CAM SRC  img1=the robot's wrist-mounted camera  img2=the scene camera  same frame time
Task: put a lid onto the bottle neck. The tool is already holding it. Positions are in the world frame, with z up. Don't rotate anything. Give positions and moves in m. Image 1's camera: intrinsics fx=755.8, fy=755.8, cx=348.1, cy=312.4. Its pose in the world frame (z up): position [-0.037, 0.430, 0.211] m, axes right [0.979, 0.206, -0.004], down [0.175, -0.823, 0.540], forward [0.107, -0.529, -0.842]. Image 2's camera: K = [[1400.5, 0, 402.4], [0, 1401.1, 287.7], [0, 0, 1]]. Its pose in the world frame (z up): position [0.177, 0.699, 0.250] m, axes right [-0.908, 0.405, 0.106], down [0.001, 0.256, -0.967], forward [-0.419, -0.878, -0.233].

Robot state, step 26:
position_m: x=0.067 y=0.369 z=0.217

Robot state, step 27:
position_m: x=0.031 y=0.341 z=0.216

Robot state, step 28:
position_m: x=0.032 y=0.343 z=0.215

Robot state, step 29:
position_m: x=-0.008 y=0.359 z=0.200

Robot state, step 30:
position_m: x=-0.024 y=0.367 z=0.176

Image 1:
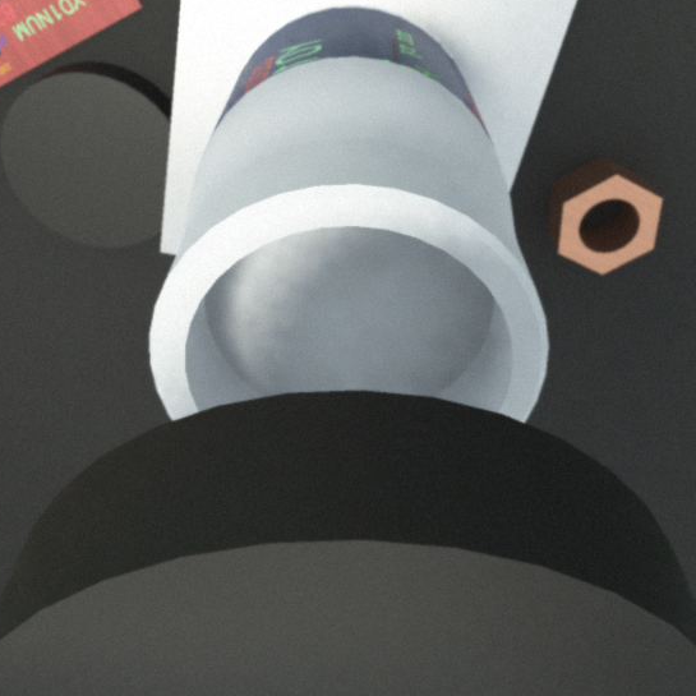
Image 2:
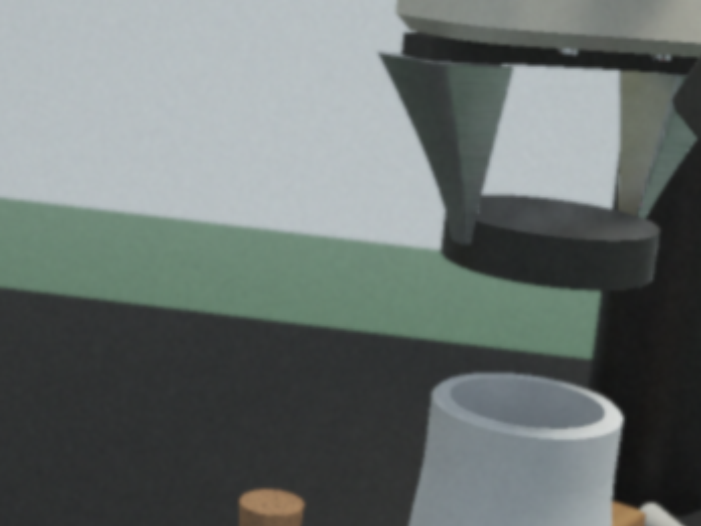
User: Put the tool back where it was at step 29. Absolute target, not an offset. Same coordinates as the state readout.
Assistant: x=-0.008 y=0.359 z=0.200
